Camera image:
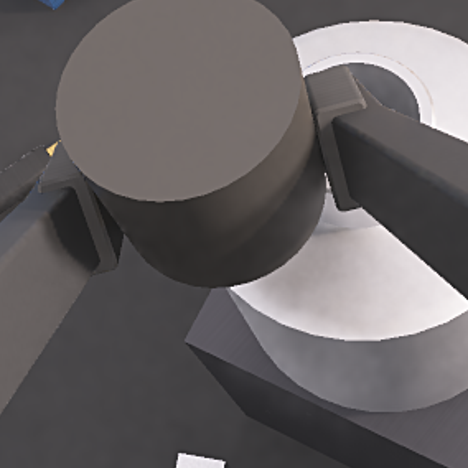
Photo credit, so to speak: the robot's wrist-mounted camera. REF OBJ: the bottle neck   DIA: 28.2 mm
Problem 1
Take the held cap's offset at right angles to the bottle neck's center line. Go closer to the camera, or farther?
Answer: Farther.

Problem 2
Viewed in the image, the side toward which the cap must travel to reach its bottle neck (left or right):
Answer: Right

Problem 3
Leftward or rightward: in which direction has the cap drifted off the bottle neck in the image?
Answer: Leftward
